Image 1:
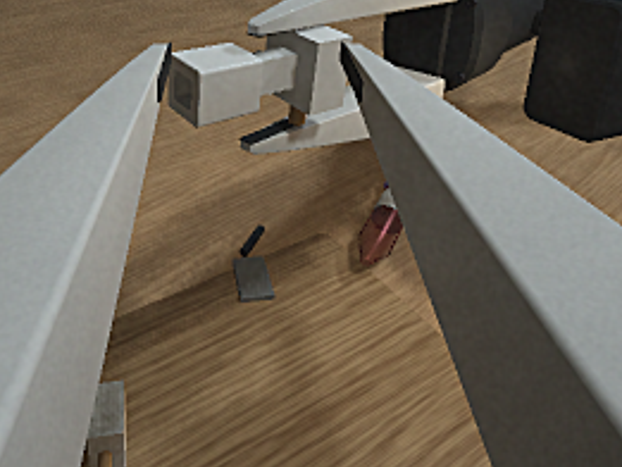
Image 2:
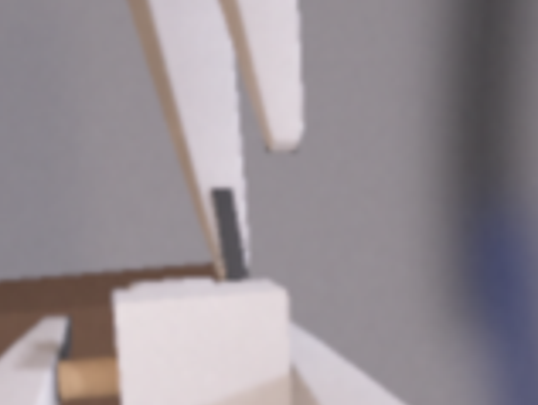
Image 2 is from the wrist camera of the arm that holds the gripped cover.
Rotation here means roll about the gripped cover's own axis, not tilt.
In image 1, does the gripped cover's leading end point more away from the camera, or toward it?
toward
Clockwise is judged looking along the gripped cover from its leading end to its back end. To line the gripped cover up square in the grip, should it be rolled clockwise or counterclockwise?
counterclockwise
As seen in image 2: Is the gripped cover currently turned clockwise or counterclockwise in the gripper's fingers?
counterclockwise
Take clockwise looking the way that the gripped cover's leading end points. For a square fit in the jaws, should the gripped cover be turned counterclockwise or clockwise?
clockwise
